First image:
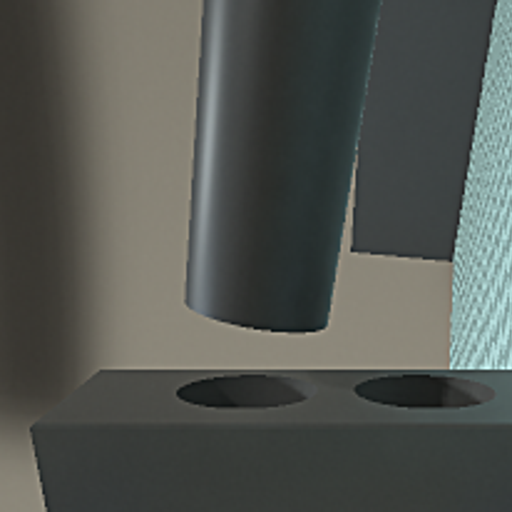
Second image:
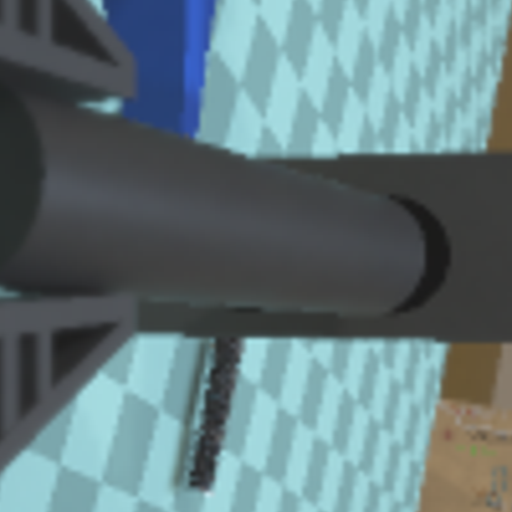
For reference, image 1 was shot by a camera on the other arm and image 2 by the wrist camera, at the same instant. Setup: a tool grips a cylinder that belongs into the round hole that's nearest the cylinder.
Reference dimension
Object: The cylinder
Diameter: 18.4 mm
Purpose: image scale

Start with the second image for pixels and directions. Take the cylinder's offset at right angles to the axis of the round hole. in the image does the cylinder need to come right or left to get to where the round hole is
right
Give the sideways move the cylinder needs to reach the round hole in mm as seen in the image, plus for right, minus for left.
+1.8 mm
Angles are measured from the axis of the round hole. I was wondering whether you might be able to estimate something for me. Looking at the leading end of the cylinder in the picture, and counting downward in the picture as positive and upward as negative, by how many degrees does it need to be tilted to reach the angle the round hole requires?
-4°
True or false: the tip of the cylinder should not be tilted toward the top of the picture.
False
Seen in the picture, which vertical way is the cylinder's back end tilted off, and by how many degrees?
Up, 4°
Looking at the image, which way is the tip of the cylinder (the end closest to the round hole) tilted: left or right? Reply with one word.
right
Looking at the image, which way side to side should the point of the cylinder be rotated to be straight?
Left
